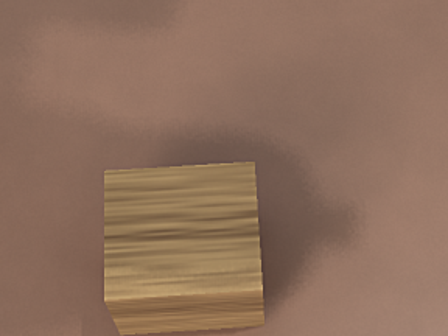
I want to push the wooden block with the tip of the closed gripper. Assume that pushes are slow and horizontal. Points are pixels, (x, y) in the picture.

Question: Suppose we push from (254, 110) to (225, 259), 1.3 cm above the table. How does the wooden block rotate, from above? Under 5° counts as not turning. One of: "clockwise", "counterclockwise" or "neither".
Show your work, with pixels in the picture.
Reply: In the picture, it goes mostly down.
The center of mass is at (186, 250). Projected to the push's height, it's at (187, 257).
The push's line passes right of the center of mass.
Pushing down, right of the center of mass, turns it clockwise.
Answer: clockwise
